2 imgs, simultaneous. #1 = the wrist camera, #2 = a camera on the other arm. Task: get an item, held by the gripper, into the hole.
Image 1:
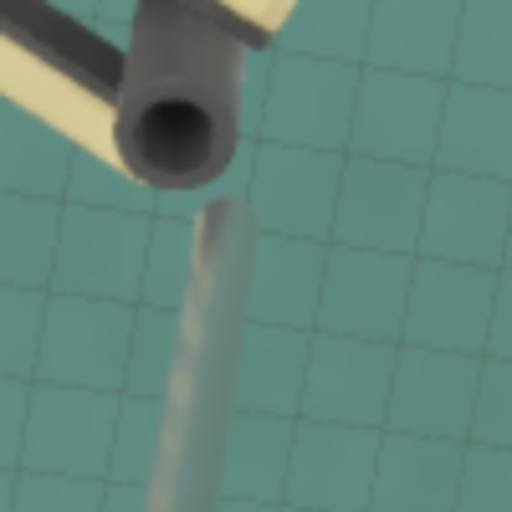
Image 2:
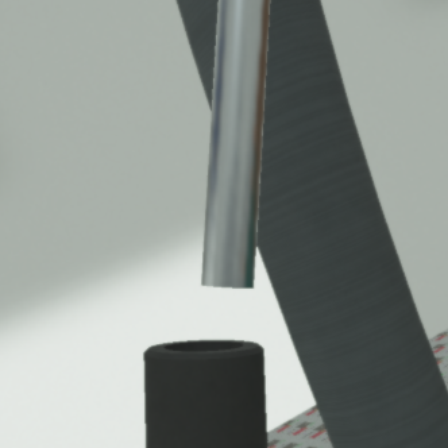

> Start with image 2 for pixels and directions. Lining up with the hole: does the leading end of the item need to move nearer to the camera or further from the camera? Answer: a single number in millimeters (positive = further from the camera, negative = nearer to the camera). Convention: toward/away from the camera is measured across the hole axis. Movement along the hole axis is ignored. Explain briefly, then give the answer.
Image 2: leading end at (227, 287), hole at (203, 345)
Image 1: leading end at (228, 224), hole at (175, 136)
Let g be the gap along the axis, d the offset away from image 2's camera, and s the offset to the right in image 2
s ≈ 2.3 mm
In image 2 it looks 5.5 mm out along the axis: 0.99 g + 0.12 d = 5.5
In image 1 it looks 5.3 mm across the axis (right is positive): 0.9 d - 0.44 s = 5.3
Solving: g = 4.7 mm, d = 7.0 mm
Final answer: -7.0
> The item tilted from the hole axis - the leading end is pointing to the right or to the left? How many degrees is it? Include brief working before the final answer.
Leading end at (227, 287)
20 mm back along its center line: (239, 85)
If it were straight, that would be at (221, 85)
The difference has a component of 18.3 px to the right
At about 10.02 px/mm, that's 18.3 / 10.02 = 1.8 mm
Its tail end leans asin(1.8 / 20) = 5° that way, so its leading end points to the left
Final answer: Left, 5°
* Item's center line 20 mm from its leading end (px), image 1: (205, 357)
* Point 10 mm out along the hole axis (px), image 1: (168, 187)
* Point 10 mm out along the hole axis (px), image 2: (200, 230)
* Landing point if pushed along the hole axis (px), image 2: (229, 336)
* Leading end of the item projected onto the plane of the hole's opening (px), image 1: (230, 200)
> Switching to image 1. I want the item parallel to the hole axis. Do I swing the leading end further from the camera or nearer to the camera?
Further
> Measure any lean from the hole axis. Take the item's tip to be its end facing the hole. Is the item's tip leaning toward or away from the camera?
It's leaning toward the camera.
